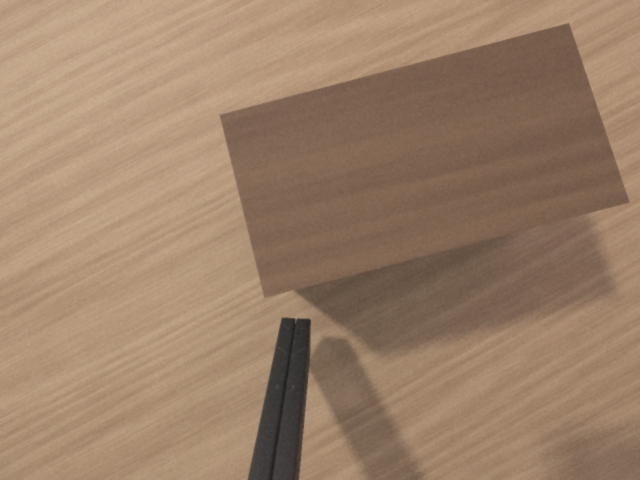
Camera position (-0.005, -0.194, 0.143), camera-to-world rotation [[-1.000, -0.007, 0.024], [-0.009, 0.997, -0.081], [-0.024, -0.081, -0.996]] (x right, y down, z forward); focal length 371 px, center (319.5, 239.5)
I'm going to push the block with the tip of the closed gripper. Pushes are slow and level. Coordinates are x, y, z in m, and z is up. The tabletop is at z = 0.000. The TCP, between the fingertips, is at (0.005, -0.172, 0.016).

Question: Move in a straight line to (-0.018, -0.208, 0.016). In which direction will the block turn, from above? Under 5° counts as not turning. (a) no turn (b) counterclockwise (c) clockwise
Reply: c
